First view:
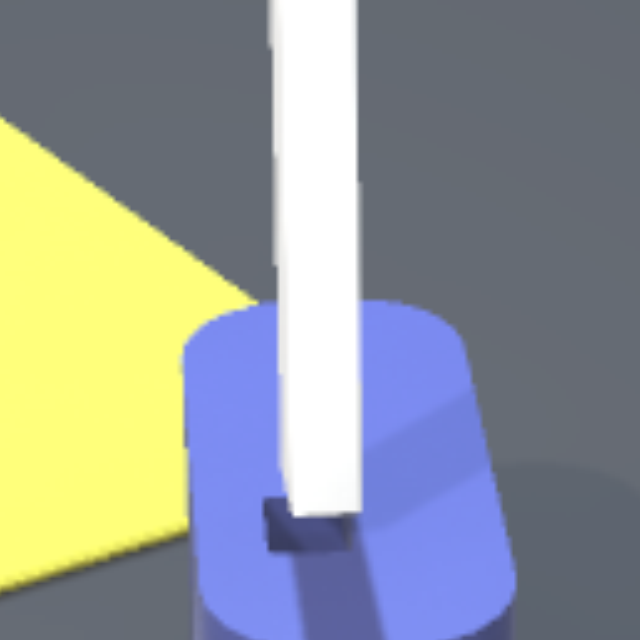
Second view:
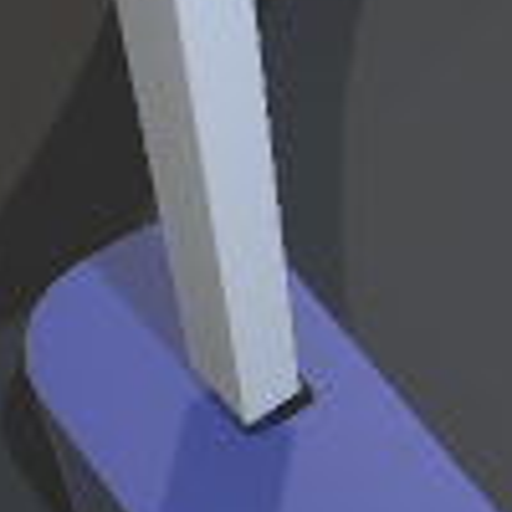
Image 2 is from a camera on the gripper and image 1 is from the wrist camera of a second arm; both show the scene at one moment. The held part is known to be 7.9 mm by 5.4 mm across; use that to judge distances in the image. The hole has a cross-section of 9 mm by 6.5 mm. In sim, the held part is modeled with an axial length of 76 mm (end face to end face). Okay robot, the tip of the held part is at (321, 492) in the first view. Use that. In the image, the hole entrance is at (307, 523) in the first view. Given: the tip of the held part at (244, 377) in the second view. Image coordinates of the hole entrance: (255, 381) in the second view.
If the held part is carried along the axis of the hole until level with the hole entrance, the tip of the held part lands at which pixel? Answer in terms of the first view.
(321, 519)

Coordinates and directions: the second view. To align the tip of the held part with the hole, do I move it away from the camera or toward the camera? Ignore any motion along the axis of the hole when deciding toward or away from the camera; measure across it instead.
away

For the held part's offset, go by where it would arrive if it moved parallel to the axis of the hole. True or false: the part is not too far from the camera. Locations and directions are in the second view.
True

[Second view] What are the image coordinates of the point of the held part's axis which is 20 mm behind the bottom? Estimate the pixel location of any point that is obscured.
(220, 226)

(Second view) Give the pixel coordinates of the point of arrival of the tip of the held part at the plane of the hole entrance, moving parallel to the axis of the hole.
(247, 393)

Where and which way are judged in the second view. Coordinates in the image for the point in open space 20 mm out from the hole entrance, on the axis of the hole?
(233, 234)

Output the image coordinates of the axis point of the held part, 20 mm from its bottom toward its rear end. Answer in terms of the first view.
(317, 260)

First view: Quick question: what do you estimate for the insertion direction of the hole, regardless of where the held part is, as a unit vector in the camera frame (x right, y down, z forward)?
[0.03, 0.91, 0.42]

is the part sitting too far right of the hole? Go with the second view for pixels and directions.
no

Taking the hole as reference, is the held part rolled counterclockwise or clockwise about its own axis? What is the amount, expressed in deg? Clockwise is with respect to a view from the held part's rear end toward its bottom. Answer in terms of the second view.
counterclockwise, 3°

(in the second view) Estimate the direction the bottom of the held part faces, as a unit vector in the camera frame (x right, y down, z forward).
[0.00, 0.44, 0.90]

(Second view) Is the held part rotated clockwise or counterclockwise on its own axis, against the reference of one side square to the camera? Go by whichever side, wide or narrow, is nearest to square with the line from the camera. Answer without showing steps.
counterclockwise

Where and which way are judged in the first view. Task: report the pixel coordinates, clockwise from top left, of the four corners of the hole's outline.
(261, 497), (344, 493), (353, 551), (268, 555)

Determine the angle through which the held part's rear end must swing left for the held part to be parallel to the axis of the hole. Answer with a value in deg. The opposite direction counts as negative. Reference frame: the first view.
0
